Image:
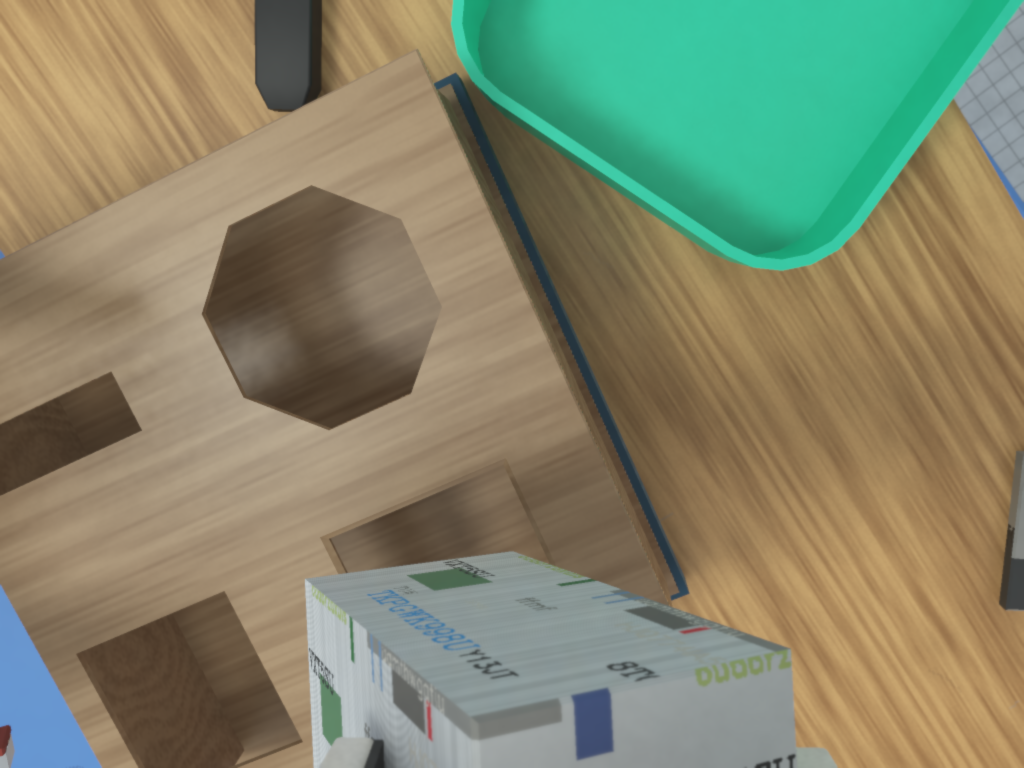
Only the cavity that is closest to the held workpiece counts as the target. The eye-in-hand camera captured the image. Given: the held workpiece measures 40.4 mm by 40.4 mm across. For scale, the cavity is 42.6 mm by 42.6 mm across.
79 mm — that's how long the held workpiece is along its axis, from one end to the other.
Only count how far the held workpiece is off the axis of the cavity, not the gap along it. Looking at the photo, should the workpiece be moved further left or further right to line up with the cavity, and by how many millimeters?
Further right, 1.4 mm
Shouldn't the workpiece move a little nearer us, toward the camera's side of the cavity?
Yes
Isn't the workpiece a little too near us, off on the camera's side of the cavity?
No
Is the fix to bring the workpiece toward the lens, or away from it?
Toward the lens, 4.0 mm.
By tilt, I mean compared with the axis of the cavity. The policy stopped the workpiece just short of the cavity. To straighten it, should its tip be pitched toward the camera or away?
Its tip should be pitched toward the camera.
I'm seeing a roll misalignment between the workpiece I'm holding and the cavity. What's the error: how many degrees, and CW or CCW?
24° CW
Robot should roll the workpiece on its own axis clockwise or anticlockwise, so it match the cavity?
anticlockwise
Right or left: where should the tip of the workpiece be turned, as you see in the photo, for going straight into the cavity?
right
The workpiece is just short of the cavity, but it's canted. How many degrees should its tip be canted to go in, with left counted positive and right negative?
-23°
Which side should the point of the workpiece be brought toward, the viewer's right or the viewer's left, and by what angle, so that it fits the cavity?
The viewer's right, 23°
